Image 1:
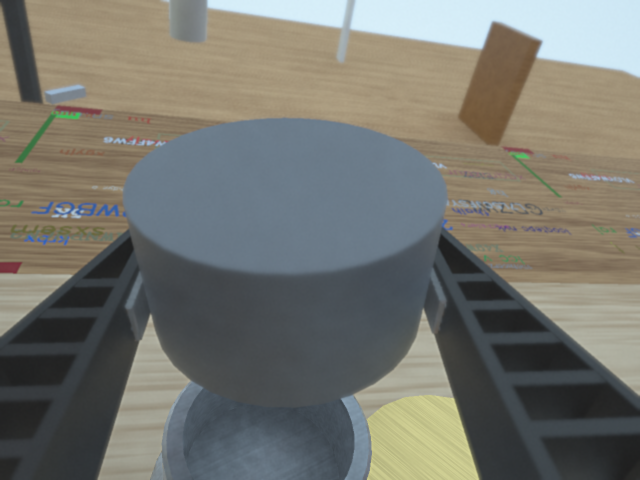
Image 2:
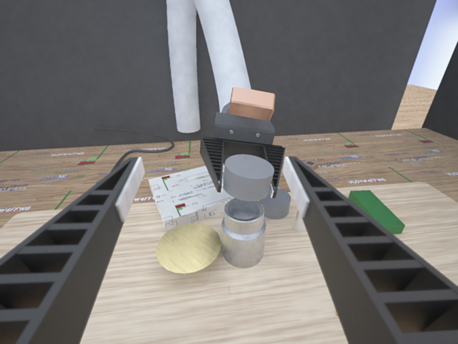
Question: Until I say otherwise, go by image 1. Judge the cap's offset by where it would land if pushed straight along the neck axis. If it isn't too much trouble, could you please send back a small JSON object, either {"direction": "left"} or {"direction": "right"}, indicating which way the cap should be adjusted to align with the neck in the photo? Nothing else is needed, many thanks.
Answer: {"direction": "right"}

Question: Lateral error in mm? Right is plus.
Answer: -1.2 mm

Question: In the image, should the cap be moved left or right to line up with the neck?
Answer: Right

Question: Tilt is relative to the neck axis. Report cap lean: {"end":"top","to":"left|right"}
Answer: {"end":"top","to":"left"}

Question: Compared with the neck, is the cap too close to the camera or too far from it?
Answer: Too far
